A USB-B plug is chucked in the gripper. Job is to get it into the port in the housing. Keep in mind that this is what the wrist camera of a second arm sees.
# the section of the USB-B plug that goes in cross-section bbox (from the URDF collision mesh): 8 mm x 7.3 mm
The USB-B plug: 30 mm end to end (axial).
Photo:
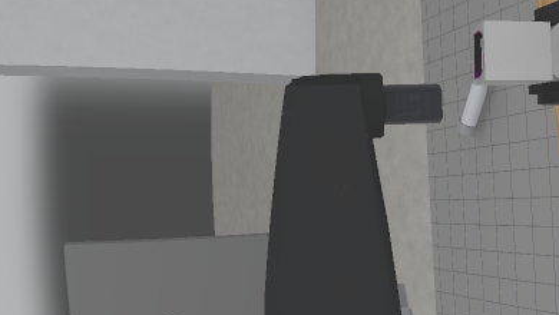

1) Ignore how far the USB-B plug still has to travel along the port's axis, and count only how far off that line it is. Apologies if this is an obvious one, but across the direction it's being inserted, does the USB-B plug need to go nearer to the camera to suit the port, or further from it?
nearer
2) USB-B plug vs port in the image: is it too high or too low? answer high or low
low
